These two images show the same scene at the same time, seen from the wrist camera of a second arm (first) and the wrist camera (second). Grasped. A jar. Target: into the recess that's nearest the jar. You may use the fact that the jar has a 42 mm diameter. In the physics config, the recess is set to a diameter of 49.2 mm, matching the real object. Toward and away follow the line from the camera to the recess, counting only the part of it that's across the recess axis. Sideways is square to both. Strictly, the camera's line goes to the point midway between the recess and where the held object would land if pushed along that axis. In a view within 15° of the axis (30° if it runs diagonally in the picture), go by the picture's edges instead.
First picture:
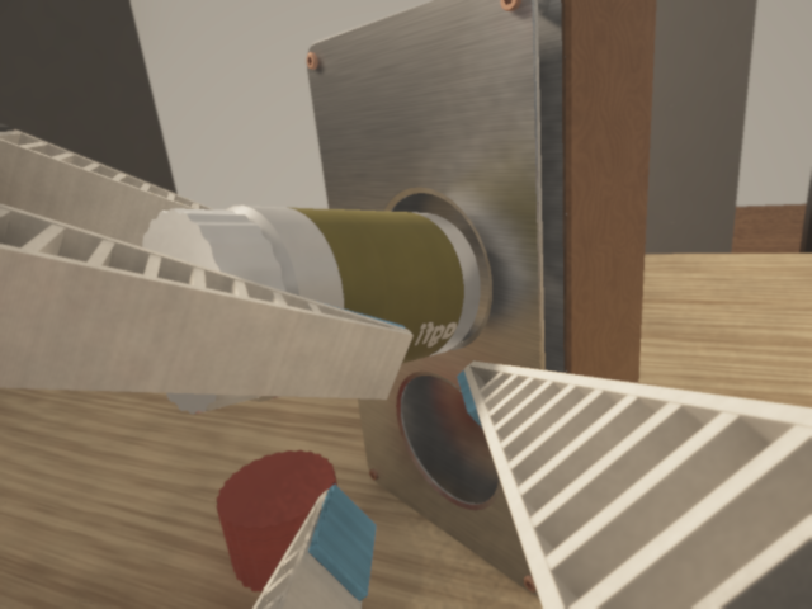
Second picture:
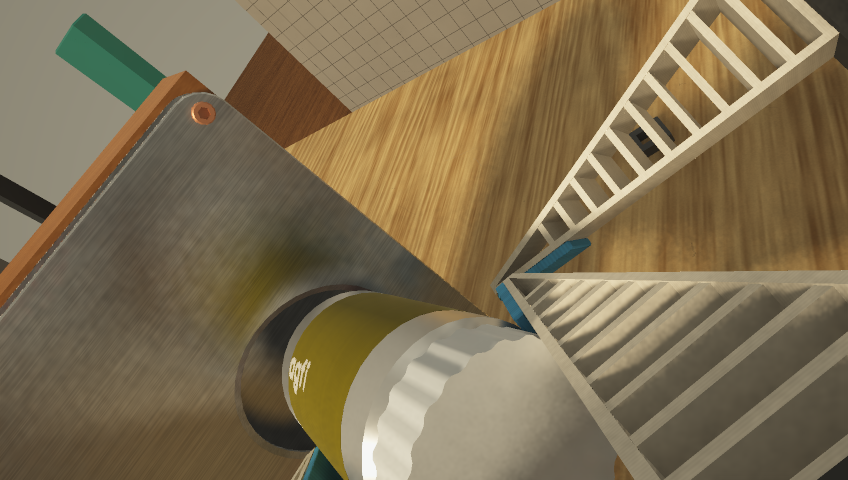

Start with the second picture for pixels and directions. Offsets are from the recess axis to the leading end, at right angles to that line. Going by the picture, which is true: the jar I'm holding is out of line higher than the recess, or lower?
higher

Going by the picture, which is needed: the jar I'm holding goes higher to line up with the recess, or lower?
lower

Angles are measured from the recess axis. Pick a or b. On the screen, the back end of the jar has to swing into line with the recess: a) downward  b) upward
a

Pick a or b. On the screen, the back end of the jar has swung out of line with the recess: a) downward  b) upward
b

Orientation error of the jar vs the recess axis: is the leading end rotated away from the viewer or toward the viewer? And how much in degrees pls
Away, 13 degrees

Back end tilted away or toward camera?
toward

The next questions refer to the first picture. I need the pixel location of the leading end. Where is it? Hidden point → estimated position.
[426, 284]

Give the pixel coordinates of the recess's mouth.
[428, 271]

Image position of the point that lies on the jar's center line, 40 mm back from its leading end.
[319, 296]

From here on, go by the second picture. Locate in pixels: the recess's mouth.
[329, 373]

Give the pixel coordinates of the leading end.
[356, 365]

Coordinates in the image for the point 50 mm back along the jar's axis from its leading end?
[444, 418]

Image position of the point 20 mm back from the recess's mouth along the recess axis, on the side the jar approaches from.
[360, 405]

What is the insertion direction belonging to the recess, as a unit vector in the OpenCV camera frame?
[-0.54, -0.20, 0.81]

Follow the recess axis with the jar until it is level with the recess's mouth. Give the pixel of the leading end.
[345, 355]

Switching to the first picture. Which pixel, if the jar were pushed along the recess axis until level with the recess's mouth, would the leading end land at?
[442, 278]

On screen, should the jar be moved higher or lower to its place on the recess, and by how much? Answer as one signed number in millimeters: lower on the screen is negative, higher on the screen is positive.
+3 mm

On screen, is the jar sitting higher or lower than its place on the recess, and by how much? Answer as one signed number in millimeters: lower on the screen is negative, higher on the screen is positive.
-3 mm
